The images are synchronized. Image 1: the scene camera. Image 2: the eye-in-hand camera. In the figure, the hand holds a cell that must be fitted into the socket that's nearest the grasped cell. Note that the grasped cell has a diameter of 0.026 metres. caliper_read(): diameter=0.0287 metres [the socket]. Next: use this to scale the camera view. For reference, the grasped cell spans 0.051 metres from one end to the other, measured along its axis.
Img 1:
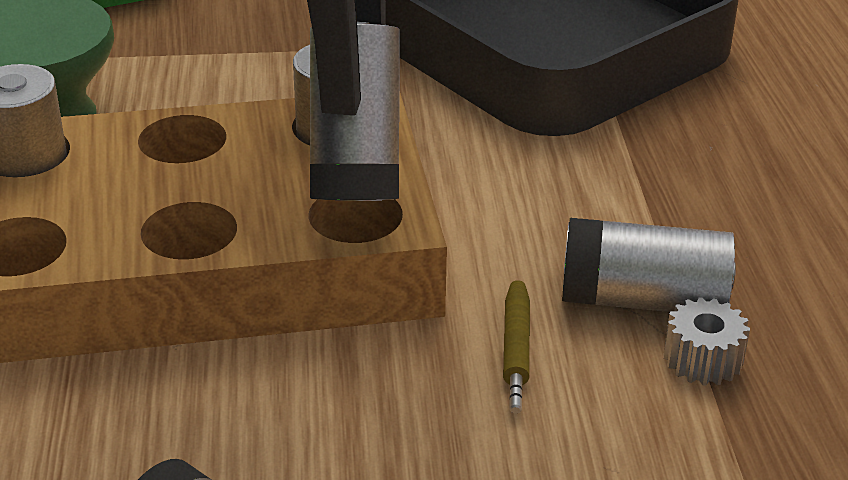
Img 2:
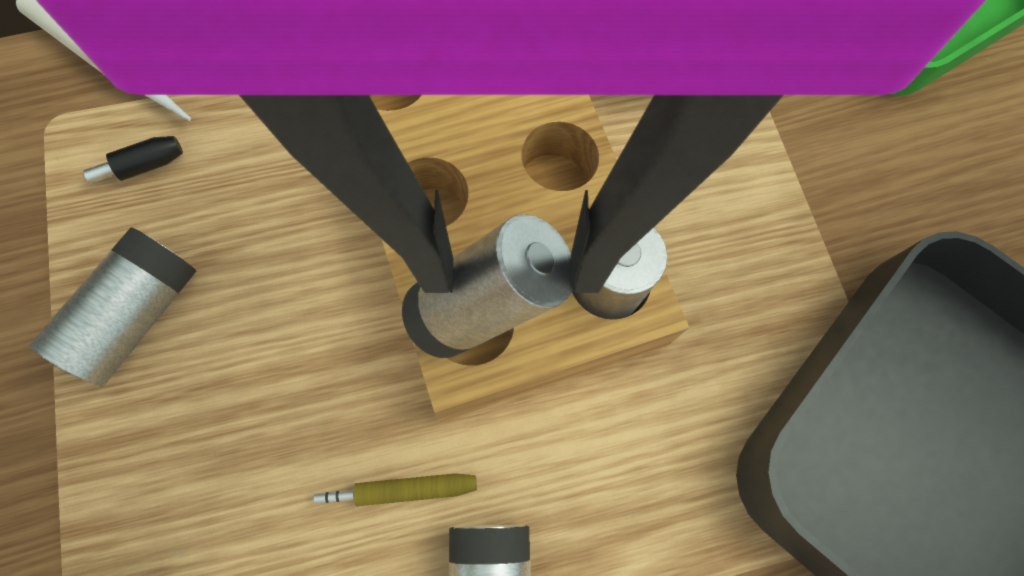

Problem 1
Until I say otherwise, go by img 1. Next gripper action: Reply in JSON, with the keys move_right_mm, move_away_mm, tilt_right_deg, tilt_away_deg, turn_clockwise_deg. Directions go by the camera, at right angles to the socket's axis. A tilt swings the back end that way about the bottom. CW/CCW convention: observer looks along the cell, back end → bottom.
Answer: {"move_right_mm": 0.2, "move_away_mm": 10.5, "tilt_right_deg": -1, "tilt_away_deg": -34, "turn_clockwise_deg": 0}
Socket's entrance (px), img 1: (355, 214)
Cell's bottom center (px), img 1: (354, 199)
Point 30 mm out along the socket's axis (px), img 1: (353, 131)
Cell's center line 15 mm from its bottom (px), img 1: (354, 148)
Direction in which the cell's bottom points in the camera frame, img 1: [0.00, 1.00, 0.05]
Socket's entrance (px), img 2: (471, 323)
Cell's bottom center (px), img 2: (438, 318)
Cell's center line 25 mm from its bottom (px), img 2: (483, 291)
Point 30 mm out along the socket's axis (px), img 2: (470, 296)
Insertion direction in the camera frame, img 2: [-0.05, 0.31, 0.95]
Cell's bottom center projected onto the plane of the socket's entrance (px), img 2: (440, 328)
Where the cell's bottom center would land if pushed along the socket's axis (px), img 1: (355, 235)
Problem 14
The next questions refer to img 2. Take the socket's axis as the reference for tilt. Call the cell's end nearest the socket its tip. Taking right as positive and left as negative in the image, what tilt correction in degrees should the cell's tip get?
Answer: 34°
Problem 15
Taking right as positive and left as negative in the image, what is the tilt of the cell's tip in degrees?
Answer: -34°
